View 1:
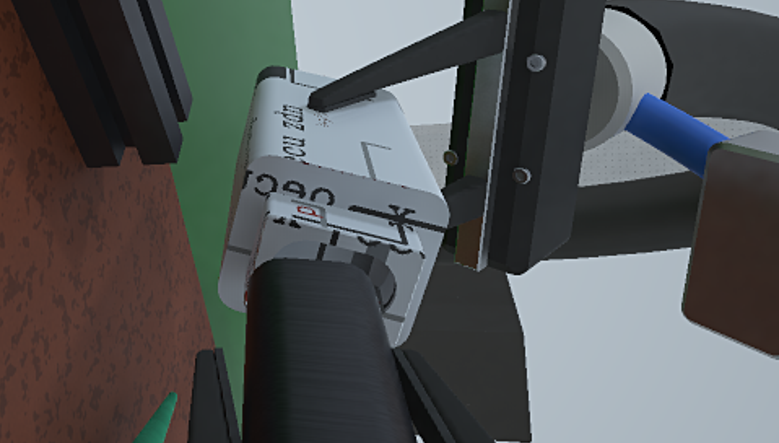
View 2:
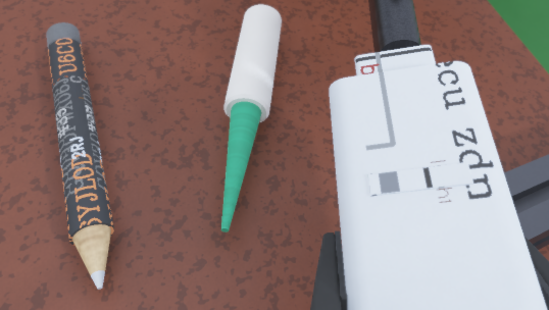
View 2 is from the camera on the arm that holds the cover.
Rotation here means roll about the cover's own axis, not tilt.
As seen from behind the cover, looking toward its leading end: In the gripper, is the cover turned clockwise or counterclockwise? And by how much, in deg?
counterclockwise, 11 degrees
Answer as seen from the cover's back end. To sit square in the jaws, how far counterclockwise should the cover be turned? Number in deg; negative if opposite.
-11
